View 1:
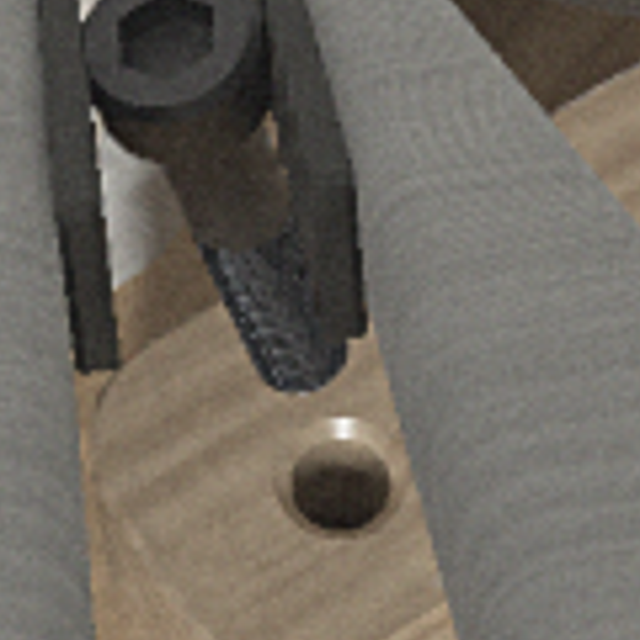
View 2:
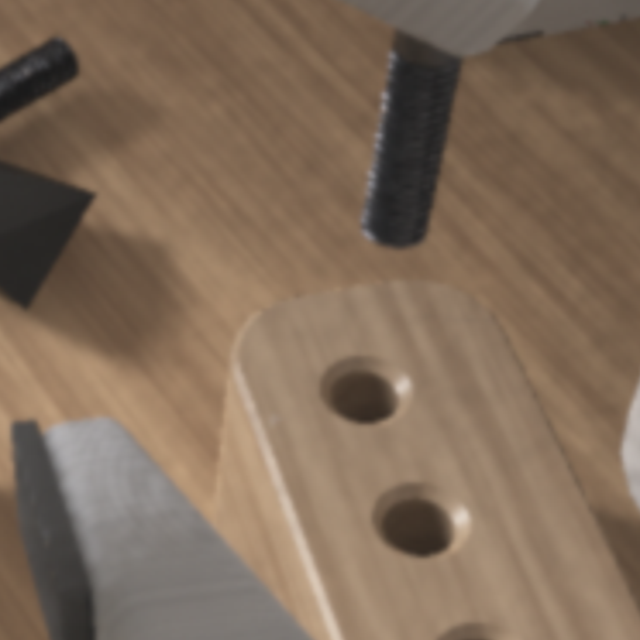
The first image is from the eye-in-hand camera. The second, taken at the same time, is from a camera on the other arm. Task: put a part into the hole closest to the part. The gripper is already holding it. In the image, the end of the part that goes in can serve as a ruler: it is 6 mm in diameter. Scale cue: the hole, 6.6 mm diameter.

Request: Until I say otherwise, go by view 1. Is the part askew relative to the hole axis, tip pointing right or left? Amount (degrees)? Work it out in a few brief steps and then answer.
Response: Tip at (301, 351)
30 mm back along its center line: (191, 94)
If it were straight, that would be at (293, 79)
The difference has a component of 102.5 px left
At about 20.03 px/mm, that's 102.5 / 20.03 = 5.1 mm
Its tail end leans asin(5.1 / 30) = 10° that way, so its tip points right
=> 10 deg right
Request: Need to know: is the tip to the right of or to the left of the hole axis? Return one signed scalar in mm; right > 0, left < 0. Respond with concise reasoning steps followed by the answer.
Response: Tip at (301, 351), hole at (340, 478)
Gap along the axis ≈ 19.0 mm
Pushed straight in, it lands at (305, 484)
Its miss has a component of 35.0 px left
Scale that way ≈ 15.53 px/mm
Offset = 35.0 / 15.53 = 2.3 mm
=> -2.3
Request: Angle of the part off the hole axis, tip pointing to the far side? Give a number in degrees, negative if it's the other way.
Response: 1
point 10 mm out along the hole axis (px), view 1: (339, 410)
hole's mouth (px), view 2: (365, 390)
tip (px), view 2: (393, 230)
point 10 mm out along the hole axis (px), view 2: (379, 319)
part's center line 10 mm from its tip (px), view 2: (412, 134)
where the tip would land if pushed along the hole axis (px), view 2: (366, 372)
